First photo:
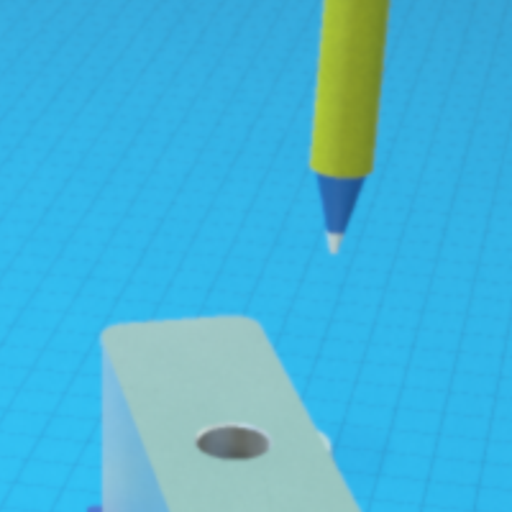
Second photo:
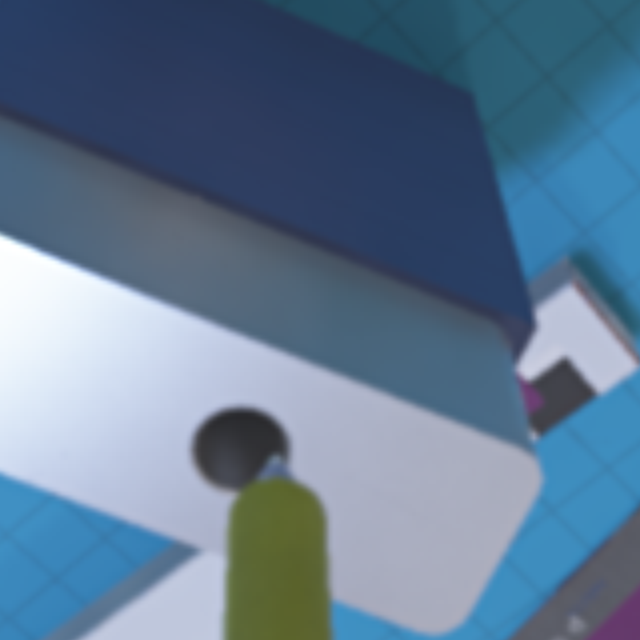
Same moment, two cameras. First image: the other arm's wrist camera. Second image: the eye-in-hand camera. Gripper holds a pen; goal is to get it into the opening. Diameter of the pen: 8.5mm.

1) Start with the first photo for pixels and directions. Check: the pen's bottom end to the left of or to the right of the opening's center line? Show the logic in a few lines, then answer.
Leading end at (333, 252), opening at (233, 441)
Gap along the axis ≈ 26.9 mm
Pushed straight in, it lands at (325, 426)
Its miss has a component of 91.0 px to the right
Scale that way ≈ 7.14 px/mm
Offset = 91.0 / 7.14 = 12.7 mm
Answer: right

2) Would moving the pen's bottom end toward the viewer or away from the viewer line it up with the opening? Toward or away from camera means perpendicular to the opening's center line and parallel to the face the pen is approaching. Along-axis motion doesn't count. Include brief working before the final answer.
The first photo: leading end at (333, 252), opening at (233, 441)
The second photo: leading end at (277, 460), opening at (240, 451)
Let g be the gap along the axis, d the offset away from the first photo's camera, and s the offset to the right in the first photo
s ≈ 12.7 mm
In the first photo it looks 26.0 mm out along the axis: 0.88 g + 0.47 d - 0.01 s = 26.0
In the second photo it looks 3.3 mm across the axis (right is positive): -0.8 d + 0.59 s = 3.3
Solving: g = 26.9 mm, d = 5.2 mm
Answer: toward

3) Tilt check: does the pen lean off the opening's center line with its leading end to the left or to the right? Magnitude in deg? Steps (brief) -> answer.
Leading end at (333, 252)
30 mm back along its center line: (353, 37)
If it were straight, that would be at (344, 39)
The difference has a component of 9.7 px to the right
At about 7.74 px/mm, that's 9.7 / 7.74 = 1.3 mm
Its tail end leans asin(1.3 / 30) = 2° that way, so its leading end points to the left
Answer: left, 2°

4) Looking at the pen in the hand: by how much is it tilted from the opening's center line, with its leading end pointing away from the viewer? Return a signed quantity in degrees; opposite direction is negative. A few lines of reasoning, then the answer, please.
If it were straight, the pen would be seen about 67° from end-on
It's seen about 68° from end-on
Its tail end leans 68 - 67 = 1° away from the viewer, so its leading end points toward the viewer
Answer: -1
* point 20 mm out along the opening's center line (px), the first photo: (237, 311)
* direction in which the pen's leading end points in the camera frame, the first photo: [-0.04, 0.90, 0.43]
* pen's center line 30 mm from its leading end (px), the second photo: (277, 626)
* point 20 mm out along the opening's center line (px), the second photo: (237, 548)
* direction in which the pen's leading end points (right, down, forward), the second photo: [0.00, -0.40, 0.92]
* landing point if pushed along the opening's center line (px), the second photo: (277, 336)

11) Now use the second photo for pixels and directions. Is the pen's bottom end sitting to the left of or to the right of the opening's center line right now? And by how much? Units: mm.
right, 3.5 mm

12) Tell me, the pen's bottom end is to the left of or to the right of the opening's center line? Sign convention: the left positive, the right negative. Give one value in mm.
-3.5
